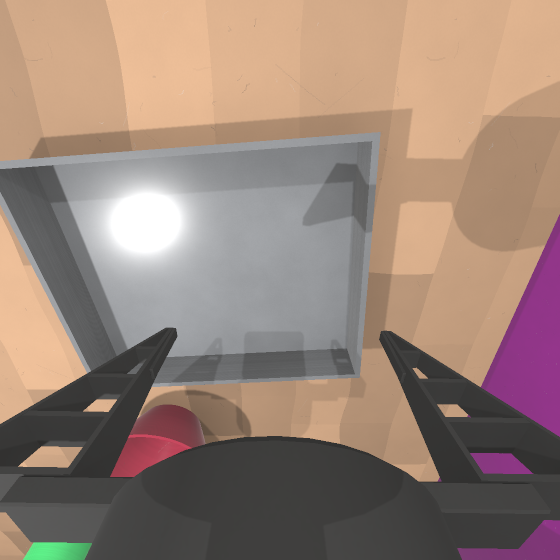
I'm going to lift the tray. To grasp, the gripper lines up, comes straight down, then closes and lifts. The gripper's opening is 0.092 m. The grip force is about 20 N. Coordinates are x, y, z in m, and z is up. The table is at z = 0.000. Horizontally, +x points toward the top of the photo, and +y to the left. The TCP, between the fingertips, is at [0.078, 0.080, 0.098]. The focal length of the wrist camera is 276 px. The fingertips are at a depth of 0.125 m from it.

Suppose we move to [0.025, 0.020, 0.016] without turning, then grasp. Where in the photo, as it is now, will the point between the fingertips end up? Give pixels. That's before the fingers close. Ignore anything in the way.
[354, 322]

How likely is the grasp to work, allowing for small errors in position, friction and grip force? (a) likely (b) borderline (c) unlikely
a

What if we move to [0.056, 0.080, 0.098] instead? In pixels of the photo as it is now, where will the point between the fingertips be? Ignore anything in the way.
[279, 369]

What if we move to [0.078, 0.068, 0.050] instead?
[299, 284]

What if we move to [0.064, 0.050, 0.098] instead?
[342, 356]

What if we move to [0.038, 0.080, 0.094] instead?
[278, 387]
